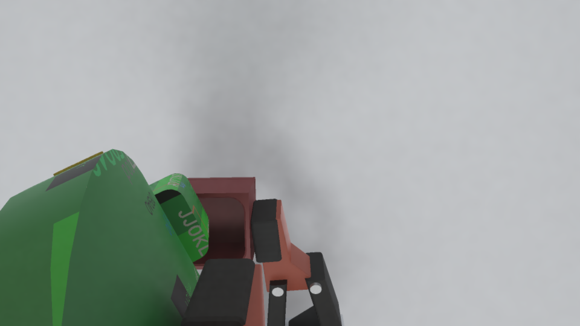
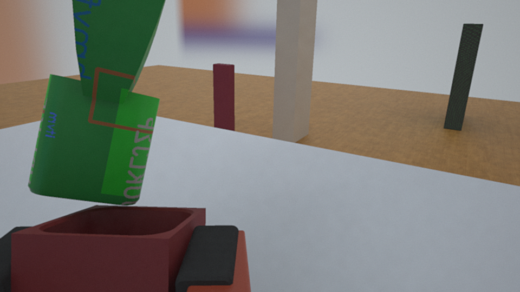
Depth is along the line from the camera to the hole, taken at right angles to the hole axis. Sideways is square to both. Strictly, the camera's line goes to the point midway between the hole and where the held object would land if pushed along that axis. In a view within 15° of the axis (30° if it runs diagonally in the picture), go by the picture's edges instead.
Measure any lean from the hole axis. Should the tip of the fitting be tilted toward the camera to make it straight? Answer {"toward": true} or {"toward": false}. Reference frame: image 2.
{"toward": true}

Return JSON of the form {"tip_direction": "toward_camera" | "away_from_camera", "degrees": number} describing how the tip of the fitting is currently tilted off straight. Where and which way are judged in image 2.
{"tip_direction": "away_from_camera", "degrees": 5.4}

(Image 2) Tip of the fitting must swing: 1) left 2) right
2

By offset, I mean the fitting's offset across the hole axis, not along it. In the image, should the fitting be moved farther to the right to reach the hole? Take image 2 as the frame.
Yes

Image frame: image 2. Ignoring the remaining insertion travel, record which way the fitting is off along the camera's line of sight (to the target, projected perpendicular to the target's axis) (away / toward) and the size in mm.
Away, 14.2 mm
